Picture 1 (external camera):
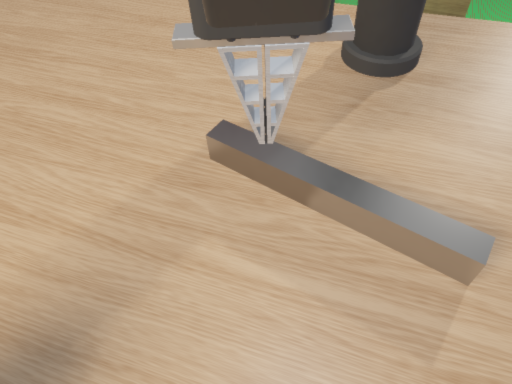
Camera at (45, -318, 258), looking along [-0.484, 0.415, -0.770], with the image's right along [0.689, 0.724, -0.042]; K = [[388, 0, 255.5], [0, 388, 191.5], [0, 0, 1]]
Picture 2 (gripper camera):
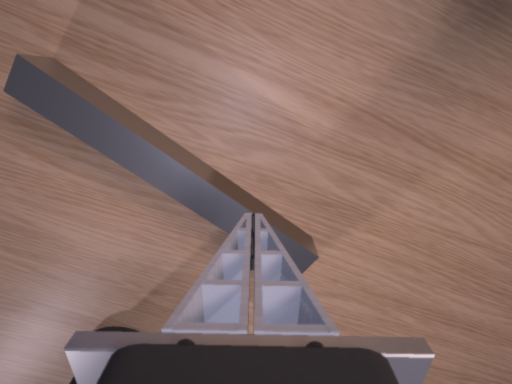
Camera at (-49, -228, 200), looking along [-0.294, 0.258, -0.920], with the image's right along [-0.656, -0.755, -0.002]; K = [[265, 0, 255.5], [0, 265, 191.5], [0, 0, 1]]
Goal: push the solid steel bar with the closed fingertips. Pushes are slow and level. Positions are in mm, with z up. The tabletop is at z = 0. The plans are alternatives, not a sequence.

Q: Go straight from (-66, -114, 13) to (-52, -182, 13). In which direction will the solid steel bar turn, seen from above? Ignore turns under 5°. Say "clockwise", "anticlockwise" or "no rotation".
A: clockwise

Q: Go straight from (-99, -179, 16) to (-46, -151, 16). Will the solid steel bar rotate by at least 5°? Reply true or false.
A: false

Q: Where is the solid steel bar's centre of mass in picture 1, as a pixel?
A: (329, 191)
